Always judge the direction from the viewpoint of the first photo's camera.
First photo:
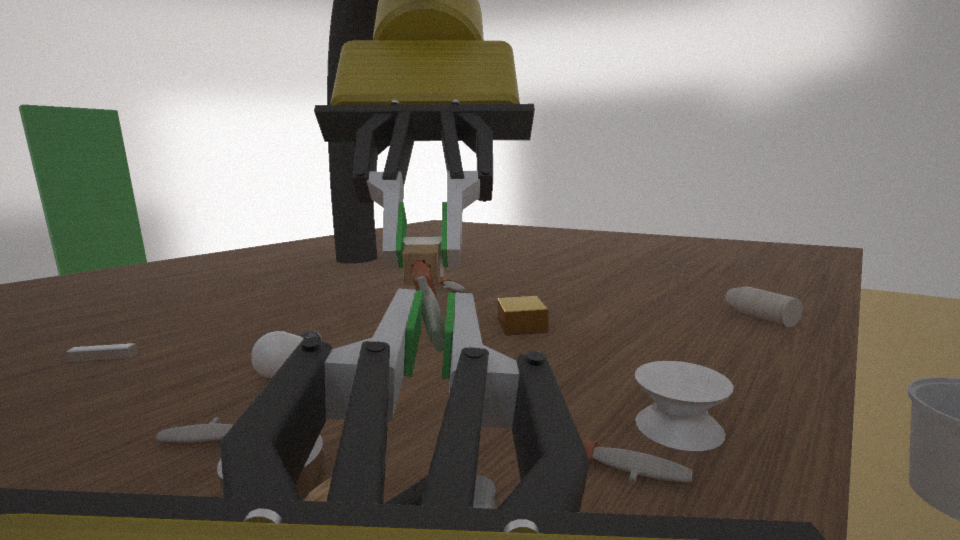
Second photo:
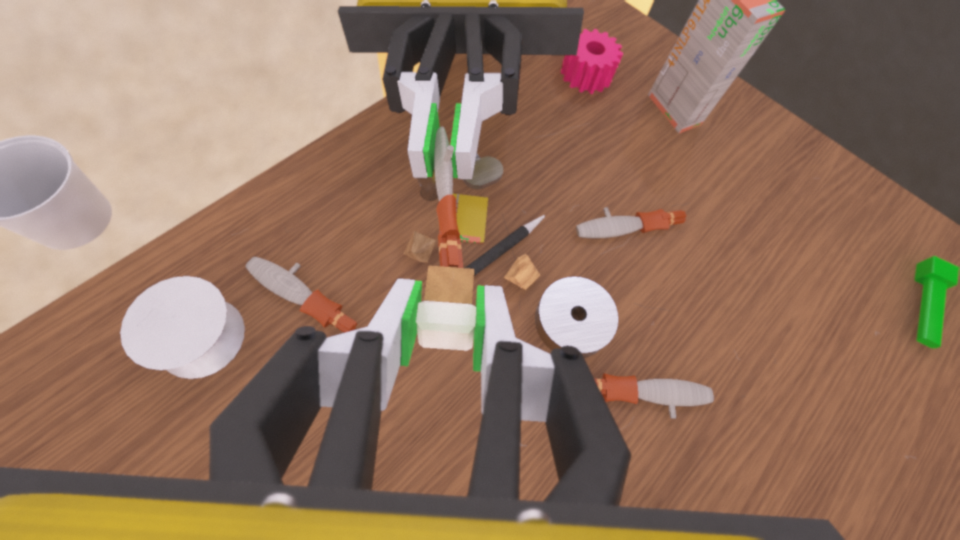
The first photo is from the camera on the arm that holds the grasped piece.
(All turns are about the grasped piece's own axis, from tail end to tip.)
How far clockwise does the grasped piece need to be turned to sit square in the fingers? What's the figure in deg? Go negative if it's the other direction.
18
